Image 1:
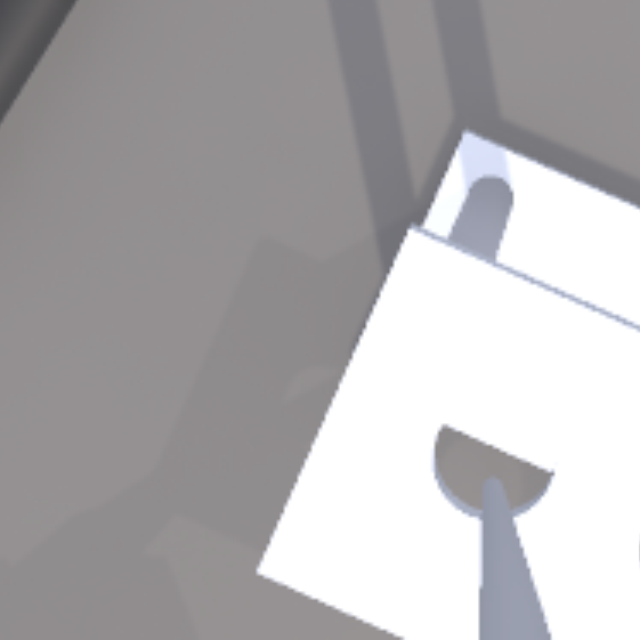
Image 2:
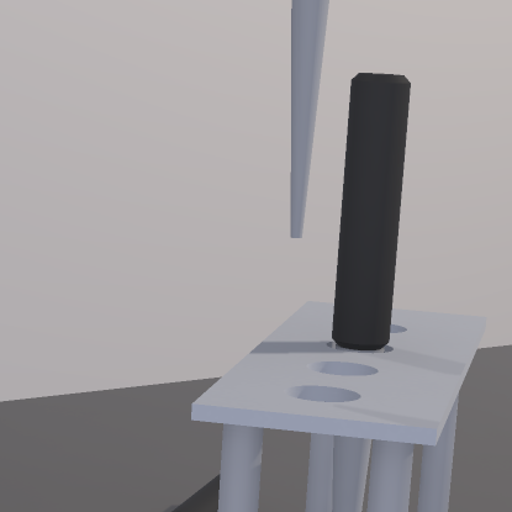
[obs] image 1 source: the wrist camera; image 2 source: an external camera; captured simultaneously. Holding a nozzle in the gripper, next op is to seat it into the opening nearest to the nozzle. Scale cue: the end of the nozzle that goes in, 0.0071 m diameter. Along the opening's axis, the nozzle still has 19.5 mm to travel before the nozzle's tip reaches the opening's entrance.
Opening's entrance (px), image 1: [494, 459]
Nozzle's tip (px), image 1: [492, 488]
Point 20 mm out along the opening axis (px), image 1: [473, 556]
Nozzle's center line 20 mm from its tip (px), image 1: [511, 615]
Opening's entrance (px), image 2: [322, 393]
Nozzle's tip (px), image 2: [296, 238]
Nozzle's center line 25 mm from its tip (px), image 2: [308, 33]
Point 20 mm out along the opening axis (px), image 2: [333, 236]
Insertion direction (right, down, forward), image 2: [-0.05, 0.97, 0.23]
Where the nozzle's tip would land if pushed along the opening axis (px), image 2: [285, 391]
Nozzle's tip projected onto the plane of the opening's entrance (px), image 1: [510, 402]
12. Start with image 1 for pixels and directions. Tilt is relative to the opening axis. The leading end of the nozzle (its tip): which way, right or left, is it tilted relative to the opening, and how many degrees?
Left, 7°
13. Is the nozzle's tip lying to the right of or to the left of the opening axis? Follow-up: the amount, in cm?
Right, 0.03 cm
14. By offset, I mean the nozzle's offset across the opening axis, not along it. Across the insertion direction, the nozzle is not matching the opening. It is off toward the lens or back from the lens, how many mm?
Toward the lens, 4.6 mm.
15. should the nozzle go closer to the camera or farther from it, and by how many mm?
farther from the camera, 4.6 mm
